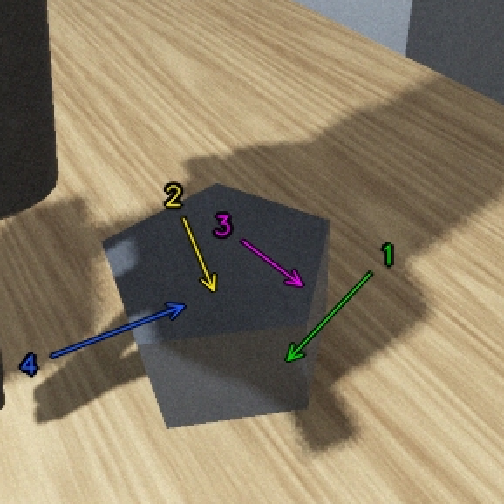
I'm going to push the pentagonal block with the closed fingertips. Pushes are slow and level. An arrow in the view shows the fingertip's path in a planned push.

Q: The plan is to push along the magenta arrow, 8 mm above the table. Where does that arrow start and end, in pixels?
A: From [242, 241] to [301, 284]

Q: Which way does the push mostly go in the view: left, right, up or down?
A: right

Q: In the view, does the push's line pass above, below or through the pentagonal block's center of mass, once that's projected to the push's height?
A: Above it

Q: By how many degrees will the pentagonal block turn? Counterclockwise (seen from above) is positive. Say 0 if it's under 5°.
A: -12
